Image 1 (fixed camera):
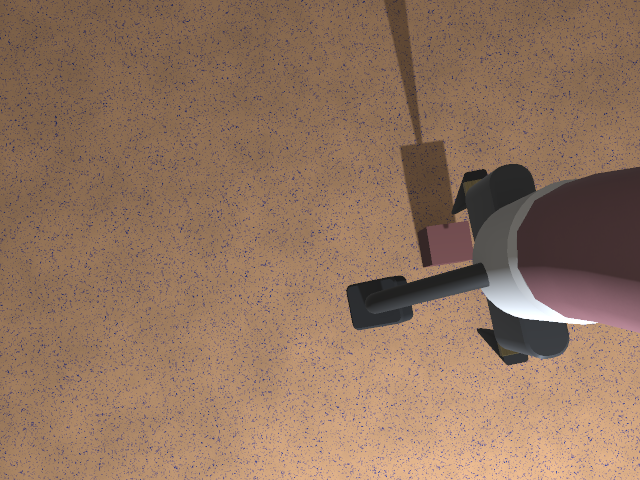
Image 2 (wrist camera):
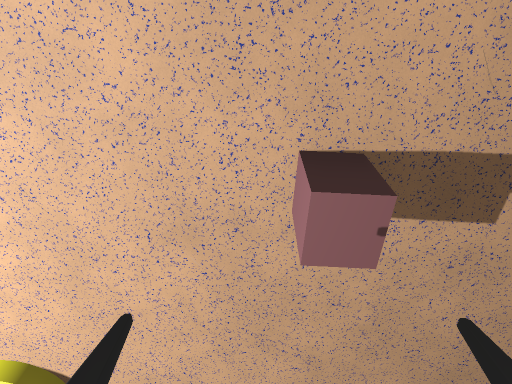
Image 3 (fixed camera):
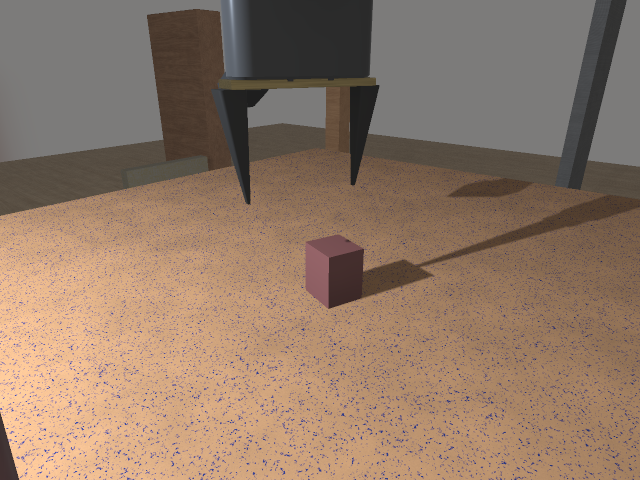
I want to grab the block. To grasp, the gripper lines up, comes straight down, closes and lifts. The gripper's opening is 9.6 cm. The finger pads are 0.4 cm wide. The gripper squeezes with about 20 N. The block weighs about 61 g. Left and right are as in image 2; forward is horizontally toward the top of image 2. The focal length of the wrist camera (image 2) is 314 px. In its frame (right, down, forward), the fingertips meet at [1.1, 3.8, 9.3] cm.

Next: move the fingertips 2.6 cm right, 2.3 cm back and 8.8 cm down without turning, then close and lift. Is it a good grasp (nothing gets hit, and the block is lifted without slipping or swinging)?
Yes.

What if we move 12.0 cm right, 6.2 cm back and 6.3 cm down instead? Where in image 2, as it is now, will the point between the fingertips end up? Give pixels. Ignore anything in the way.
[492, 305]

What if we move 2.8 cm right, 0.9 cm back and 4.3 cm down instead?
[348, 252]
